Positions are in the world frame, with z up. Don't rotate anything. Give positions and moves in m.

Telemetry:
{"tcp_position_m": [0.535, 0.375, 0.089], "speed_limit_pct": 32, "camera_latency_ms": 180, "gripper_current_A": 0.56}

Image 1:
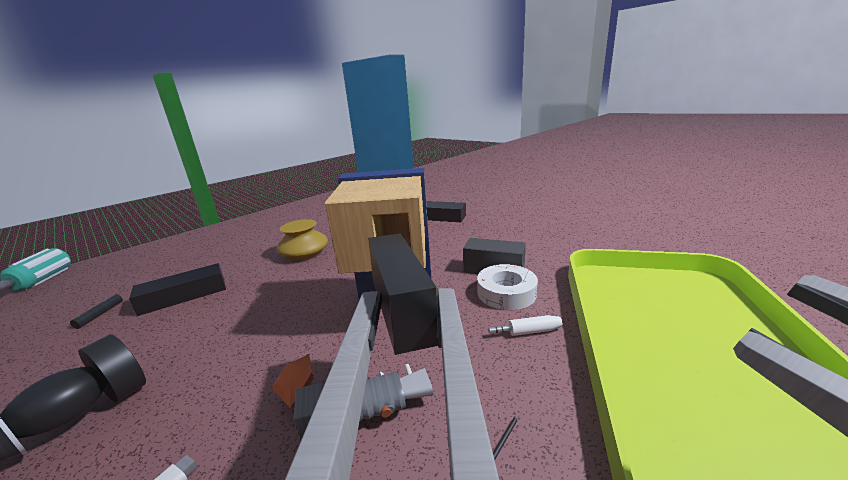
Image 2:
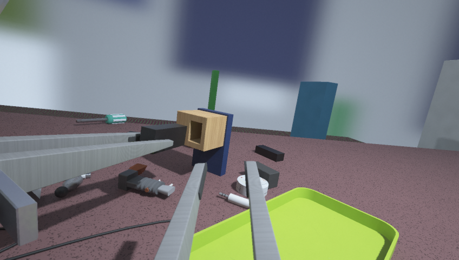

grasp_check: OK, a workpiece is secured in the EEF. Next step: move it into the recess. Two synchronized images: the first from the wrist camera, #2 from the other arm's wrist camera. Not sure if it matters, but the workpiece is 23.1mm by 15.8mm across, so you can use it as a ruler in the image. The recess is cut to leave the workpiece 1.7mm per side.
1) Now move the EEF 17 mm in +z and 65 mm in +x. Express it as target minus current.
[0.065, 0.000, 0.017]
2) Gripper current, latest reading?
0.56 A
